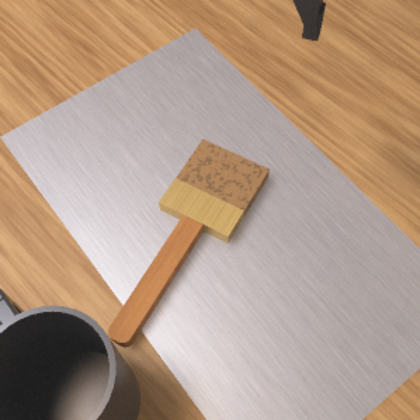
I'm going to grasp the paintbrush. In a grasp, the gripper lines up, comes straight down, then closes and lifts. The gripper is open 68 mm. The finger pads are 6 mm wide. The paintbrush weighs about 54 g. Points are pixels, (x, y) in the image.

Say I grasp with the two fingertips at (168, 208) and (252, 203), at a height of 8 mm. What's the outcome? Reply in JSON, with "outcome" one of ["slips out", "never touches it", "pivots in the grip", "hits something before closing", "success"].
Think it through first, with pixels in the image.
Way in: a finger hits the paintbrush at (167, 202).
Answer: {"outcome": "hits something before closing"}
